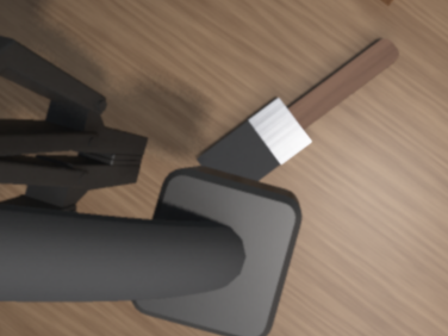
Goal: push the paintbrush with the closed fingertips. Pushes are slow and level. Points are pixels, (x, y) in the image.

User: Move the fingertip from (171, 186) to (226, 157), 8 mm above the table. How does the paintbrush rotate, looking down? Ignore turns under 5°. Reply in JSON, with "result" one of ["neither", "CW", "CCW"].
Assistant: {"result": "neither"}
